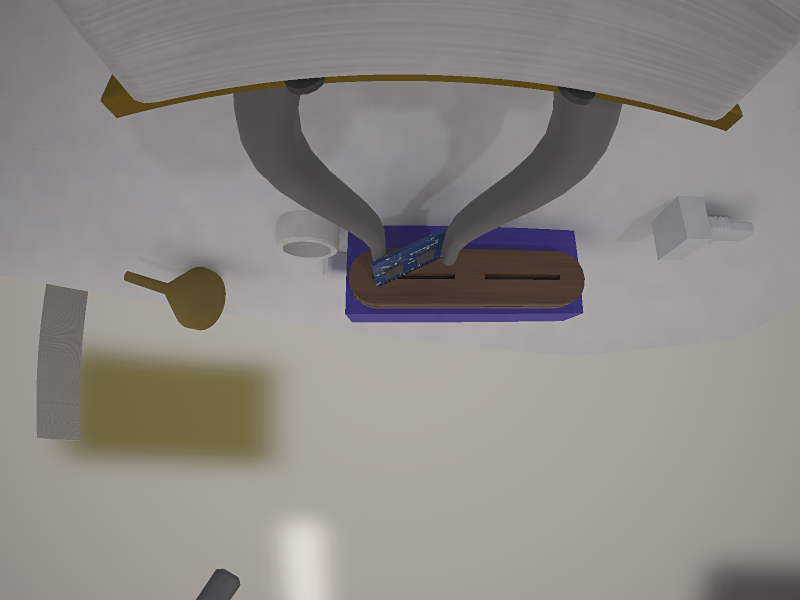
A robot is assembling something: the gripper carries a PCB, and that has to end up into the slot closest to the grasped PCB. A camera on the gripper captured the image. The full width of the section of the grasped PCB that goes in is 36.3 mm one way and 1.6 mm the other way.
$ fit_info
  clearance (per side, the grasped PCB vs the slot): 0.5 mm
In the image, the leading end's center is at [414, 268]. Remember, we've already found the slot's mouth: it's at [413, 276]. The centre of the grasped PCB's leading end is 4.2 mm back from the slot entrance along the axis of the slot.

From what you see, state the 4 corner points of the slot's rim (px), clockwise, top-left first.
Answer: [372, 273], [454, 273], [455, 279], [372, 278]
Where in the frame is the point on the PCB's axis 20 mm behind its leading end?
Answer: [415, 254]
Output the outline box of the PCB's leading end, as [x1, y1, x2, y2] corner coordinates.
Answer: [375, 250, 451, 288]
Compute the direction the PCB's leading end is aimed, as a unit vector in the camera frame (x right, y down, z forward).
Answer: [0.00, 0.20, 0.98]
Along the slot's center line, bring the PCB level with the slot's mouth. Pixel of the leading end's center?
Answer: [413, 271]
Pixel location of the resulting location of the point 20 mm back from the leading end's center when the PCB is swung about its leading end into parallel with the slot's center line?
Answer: [415, 254]
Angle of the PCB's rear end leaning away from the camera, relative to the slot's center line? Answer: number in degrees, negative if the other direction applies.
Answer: 0
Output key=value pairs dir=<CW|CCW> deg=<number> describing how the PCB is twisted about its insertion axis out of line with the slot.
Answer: dir=CCW deg=26
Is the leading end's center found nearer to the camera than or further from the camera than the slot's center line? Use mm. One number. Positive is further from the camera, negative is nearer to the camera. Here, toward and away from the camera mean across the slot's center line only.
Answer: +2.2
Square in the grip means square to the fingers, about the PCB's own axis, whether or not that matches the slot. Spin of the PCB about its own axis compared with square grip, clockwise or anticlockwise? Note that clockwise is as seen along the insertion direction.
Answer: Anticlockwise
